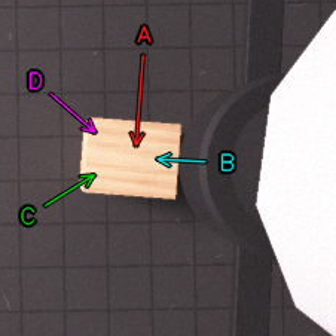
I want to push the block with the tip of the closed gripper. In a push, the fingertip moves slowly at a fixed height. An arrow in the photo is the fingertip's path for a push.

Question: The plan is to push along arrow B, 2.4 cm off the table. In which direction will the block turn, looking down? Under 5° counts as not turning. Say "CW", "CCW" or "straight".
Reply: straight
